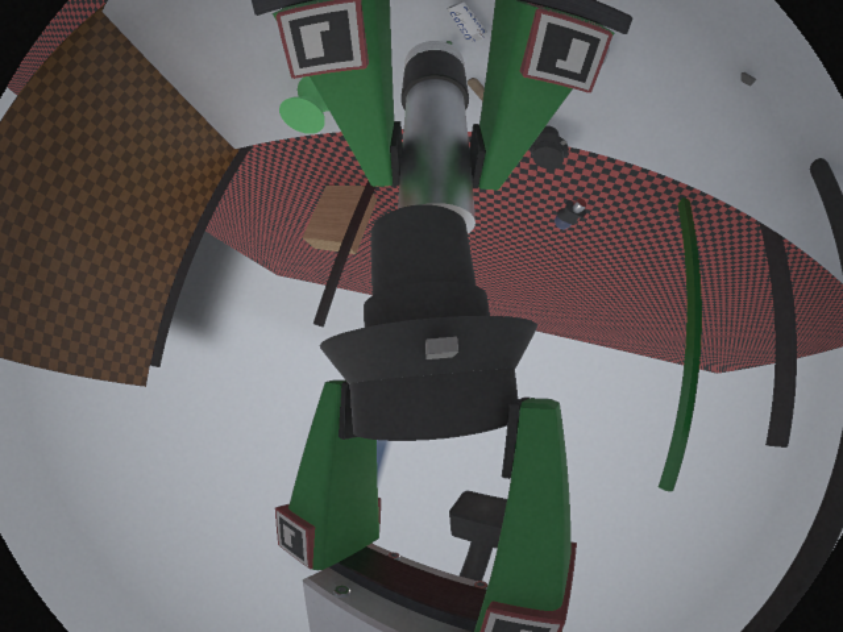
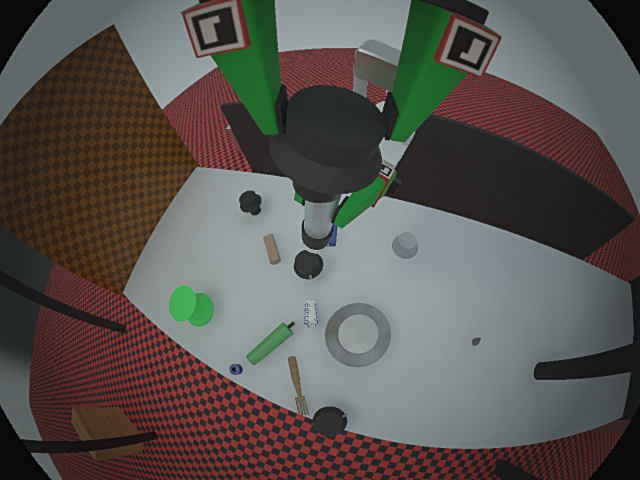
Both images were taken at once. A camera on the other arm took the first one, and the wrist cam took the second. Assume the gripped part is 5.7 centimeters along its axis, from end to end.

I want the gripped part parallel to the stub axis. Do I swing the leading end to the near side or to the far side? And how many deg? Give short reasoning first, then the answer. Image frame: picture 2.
Leading end at (315, 182)
50 mm back along its center line: (335, 122)
If it were straight, that would be at (322, 120)
The difference has a component of 0.1 px to the near side
At about 1.35 px/mm, that's 0.1 / 1.35 = 0.1 mm
Its rear end leans asin(0.1 / 50) = 0° that way
Final answer: 0°

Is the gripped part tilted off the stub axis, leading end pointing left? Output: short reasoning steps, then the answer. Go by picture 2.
Leading end at (315, 182)
50 mm back along its center line: (335, 122)
If it were straight, that would be at (322, 120)
The difference has a component of 13.1 px right
At about 2.26 px/mm, that's 13.1 / 2.26 = 5.8 mm
Its rear end leans asin(5.8 / 50) = 7° that way, so its leading end points left
Final answer: Yes
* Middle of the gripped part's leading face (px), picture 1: (418, 232)
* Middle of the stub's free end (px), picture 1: (436, 224)
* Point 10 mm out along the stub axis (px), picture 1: (436, 254)
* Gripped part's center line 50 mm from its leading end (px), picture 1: (434, 401)
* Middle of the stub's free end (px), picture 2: (324, 186)
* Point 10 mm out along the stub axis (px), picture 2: (325, 177)
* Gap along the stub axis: 1.8 mm
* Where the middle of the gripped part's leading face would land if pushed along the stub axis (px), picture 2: (315, 184)
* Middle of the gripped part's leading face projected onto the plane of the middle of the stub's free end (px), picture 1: (418, 226)

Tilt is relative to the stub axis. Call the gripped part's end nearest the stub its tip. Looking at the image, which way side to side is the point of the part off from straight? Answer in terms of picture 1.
Left

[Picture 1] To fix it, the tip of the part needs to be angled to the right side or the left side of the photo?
It needs to be angled to the right side.
